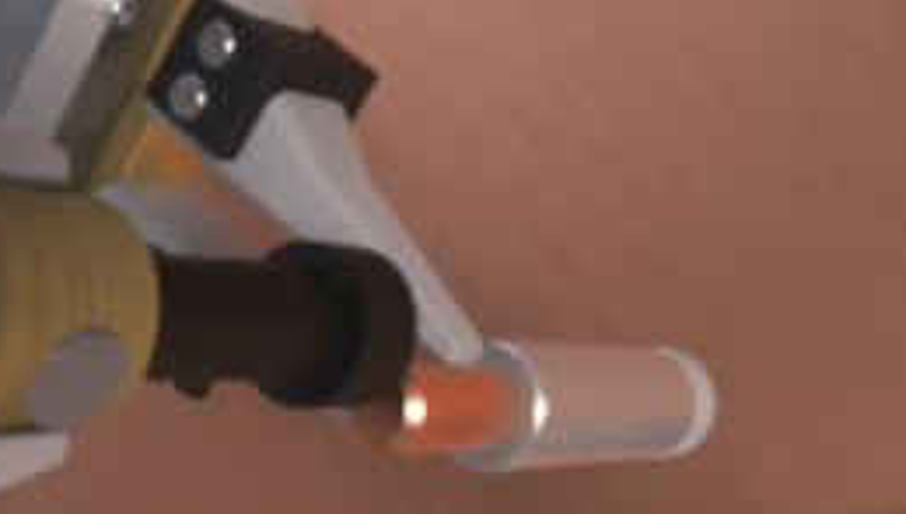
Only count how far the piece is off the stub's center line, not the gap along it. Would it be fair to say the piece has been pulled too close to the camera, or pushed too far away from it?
pushed
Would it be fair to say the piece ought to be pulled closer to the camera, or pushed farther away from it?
pulled
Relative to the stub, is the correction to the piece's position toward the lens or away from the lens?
Toward the lens
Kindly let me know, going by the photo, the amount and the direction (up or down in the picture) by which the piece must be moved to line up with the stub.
Down, 9 mm
